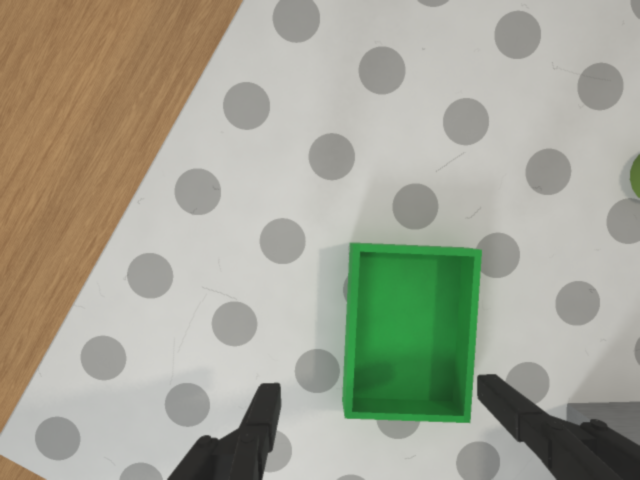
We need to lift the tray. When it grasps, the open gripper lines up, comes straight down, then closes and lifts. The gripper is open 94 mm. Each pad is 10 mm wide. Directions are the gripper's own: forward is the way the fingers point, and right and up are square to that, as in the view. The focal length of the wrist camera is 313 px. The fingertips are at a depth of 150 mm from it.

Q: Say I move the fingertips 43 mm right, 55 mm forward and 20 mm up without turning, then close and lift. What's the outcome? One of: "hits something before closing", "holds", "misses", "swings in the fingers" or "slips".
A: hits something before closing

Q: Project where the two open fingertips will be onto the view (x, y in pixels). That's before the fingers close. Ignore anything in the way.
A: (355, 316) and (499, 310)

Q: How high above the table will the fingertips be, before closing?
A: -12 mm
